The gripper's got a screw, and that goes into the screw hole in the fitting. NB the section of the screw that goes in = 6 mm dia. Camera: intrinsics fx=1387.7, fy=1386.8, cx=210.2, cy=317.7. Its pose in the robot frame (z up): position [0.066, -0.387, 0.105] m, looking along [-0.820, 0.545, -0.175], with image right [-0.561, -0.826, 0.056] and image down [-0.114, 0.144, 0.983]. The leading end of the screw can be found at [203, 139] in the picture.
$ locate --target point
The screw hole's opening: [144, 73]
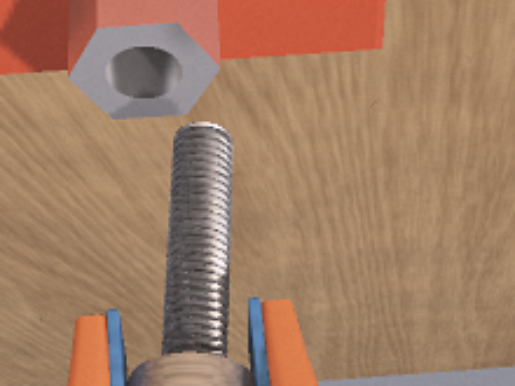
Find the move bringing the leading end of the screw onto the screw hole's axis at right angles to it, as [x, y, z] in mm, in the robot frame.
[4.2, 3.9, -0.6]

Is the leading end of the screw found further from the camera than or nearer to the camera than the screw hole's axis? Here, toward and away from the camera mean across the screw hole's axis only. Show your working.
Tip at [203, 139], screw hole at [144, 73]
Gap along the axis ≈ 7.7 mm
Pushed straight in, it lands at [200, 80]
Its miss has a component of 8.6 px further from the camera
Scale that way ≈ 6.87 px/mm
Offset = 8.6 / 6.87 = 1.3 mm
So: Further

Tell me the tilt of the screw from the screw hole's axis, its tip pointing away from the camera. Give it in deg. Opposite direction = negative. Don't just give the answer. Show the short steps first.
Tip at [203, 139]
20 mm back along its center line: [196, 312]
If it were straight, that would be at [210, 310]
The difference has a component of 1.9 px further from the camera
At about 6.07 px/mm, that's 1.9 / 6.07 = 0.3 mm
Its rear end leans asin(0.3 / 20) = 1° that way, so its tip points nearer to the camera
So: -1

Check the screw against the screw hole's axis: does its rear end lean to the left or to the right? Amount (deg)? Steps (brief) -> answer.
Tip at [203, 139]
20 mm back along its center line: [196, 312]
If it were straight, that would be at [210, 310]
The difference has a component of 14.7 px to the left
At about 11.11 px/mm, that's 14.7 / 11.11 = 1.3 mm
Its rear end leans asin(1.3 / 20) = 4° that way, so its tip points to the right
So: Left, 4°

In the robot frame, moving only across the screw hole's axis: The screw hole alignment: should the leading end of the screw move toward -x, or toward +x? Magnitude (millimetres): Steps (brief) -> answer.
Move to the right ≈ -5.7 mm, along [-0.58, -0.82, 0.02]
Move further from the camera ≈ -1.3 mm, along [-0.75, 0.54, 0.39]
x: -5.7 × -0.58 + -1.3 × -0.75 = 4.3 mm
So: +x, 4.3 mm

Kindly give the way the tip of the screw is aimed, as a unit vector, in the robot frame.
[-0.35, 0.14, -0.92]

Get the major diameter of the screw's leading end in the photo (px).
59 px

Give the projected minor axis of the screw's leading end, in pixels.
38 px

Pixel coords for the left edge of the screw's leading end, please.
[173, 138]

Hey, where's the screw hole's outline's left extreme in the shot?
[106, 74]

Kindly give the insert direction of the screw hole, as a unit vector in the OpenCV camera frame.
[-0.04, -0.84, 0.54]

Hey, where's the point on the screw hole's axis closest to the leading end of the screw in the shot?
[144, 132]
